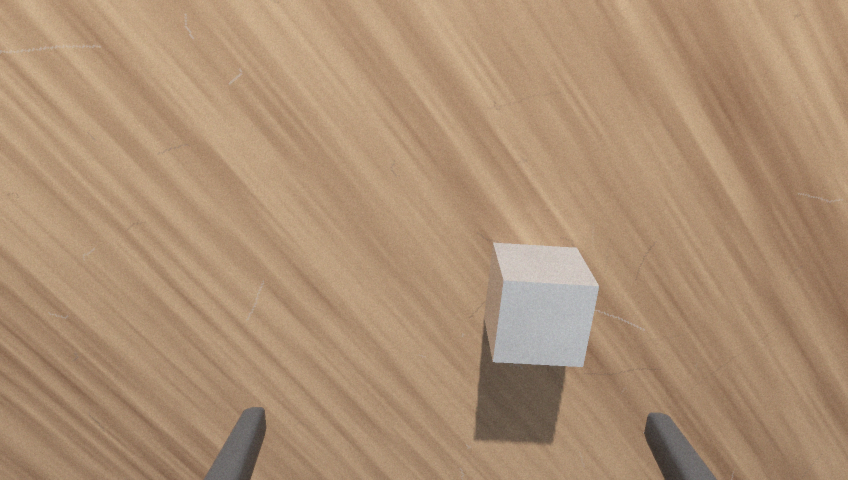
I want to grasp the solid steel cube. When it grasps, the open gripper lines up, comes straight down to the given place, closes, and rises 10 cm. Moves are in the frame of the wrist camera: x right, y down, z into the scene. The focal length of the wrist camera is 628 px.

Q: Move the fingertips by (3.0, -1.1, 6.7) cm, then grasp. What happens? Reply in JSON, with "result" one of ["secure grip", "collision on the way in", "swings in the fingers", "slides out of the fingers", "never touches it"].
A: {"result": "secure grip"}

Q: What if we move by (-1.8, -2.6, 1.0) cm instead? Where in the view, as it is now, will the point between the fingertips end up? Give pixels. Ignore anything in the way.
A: (376, 298)

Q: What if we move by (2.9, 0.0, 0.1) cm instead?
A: (591, 420)

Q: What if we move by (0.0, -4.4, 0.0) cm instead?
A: (456, 215)

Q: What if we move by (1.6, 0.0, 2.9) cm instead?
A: (513, 389)

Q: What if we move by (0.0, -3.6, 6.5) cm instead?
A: (446, 248)

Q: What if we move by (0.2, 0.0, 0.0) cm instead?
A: (466, 421)

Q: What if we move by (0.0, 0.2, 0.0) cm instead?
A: (456, 432)
